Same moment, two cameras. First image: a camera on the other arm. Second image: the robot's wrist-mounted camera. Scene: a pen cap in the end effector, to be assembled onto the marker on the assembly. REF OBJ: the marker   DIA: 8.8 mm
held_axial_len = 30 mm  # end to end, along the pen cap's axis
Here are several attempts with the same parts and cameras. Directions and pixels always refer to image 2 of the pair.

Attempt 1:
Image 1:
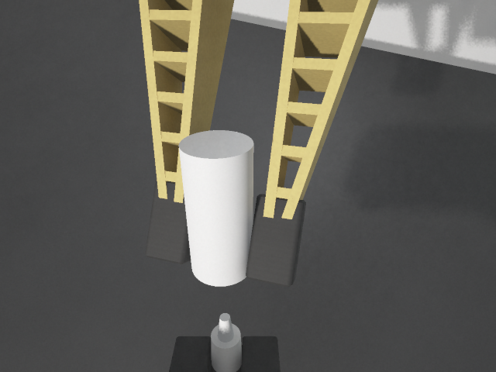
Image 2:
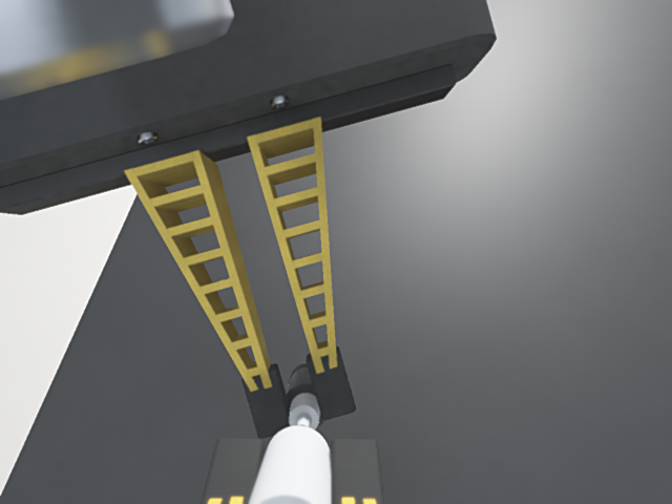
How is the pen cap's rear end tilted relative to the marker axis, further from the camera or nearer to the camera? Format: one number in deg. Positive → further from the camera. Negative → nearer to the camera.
0

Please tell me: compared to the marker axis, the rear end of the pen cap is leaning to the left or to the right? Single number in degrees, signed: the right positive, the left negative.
0

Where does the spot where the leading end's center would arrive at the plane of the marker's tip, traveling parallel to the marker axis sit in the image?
(302, 429)

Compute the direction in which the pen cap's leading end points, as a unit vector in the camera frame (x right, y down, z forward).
[-0.02, 0.03, 1.00]

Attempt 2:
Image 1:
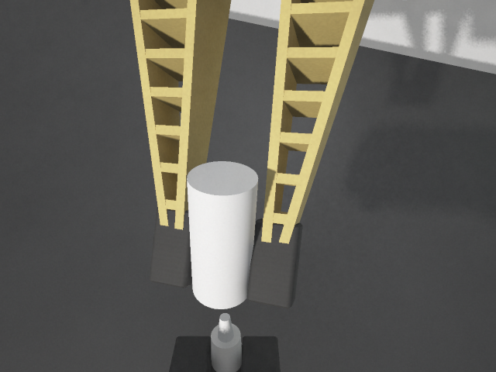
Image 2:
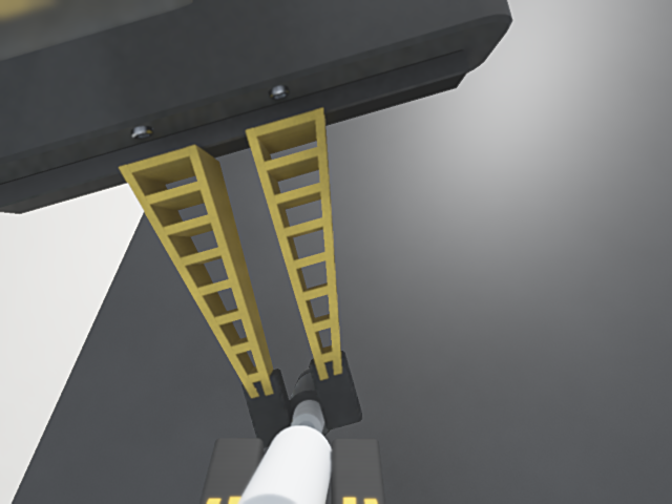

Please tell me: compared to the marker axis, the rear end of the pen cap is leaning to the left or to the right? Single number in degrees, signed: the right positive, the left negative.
-3

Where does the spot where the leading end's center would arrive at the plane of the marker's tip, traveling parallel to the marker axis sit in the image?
(305, 439)

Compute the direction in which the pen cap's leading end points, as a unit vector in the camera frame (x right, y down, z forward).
[0.07, 0.03, 1.00]
